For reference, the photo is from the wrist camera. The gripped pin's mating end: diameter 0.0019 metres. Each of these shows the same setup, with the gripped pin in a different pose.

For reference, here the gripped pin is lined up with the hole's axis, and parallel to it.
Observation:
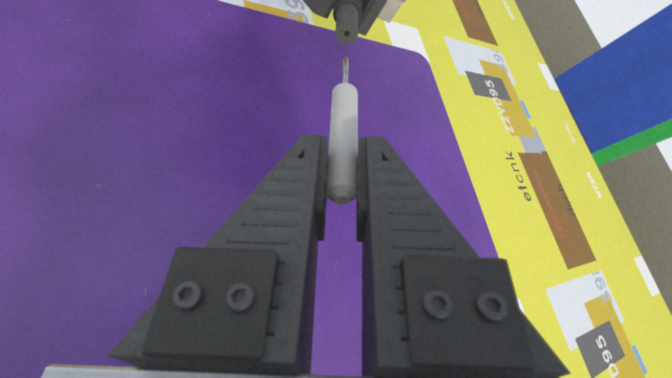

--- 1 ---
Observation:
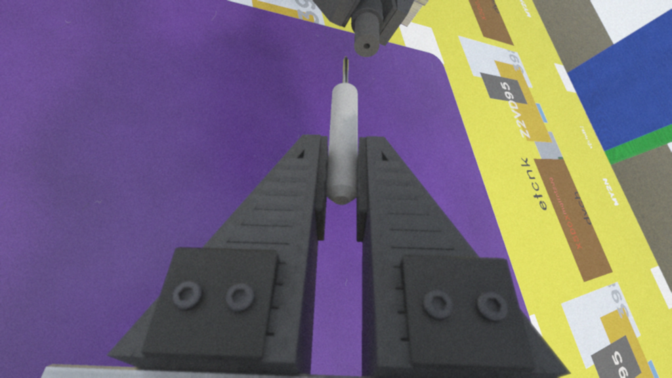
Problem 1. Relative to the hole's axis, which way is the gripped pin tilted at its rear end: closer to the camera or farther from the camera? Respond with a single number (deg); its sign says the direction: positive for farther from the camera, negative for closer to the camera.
-1
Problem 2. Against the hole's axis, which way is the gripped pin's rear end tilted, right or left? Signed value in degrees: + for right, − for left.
1
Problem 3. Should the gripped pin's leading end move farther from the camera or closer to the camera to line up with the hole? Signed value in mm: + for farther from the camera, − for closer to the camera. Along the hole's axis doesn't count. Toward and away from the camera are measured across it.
-3.9
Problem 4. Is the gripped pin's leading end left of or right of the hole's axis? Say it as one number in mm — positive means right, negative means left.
-7.1
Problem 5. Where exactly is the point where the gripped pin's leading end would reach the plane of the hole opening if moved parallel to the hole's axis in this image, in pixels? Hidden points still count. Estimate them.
x=346, y=55

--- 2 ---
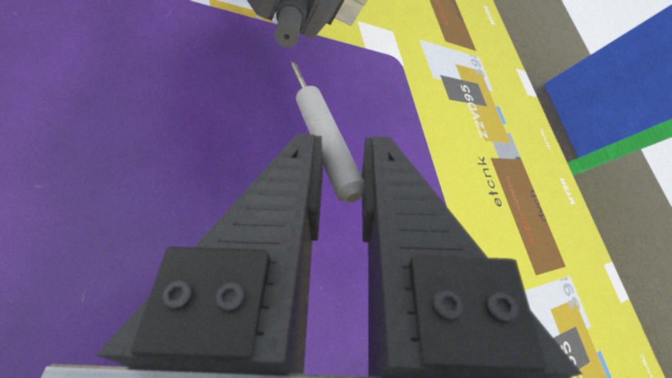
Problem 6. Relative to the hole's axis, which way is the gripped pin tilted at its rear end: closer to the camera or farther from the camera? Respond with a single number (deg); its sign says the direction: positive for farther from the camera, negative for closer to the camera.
-6
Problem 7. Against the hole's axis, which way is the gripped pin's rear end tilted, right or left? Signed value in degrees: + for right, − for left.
20
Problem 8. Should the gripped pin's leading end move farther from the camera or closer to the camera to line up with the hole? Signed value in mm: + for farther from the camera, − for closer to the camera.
-0.2
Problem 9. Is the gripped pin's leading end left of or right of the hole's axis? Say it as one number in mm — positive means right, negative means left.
3.6
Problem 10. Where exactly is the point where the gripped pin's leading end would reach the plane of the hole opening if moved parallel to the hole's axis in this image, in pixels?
x=295, y=39

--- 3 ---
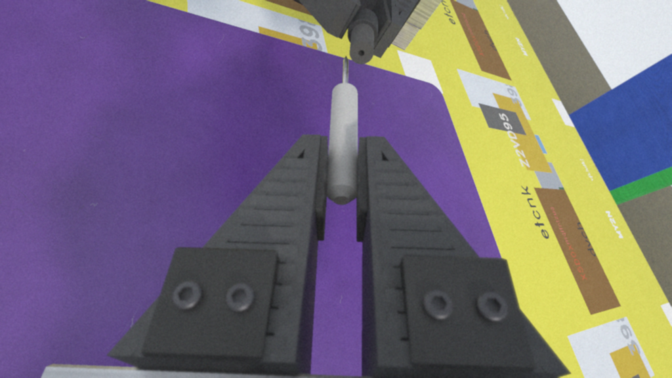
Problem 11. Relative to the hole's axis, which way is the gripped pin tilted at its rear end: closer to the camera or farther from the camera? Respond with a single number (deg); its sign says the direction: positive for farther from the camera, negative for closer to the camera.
5
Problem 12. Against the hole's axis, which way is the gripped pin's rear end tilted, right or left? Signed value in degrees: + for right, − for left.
3
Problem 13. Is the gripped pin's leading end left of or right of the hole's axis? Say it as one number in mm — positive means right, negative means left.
-5.4
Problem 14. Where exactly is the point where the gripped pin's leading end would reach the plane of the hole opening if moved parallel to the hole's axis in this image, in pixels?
x=346, y=52
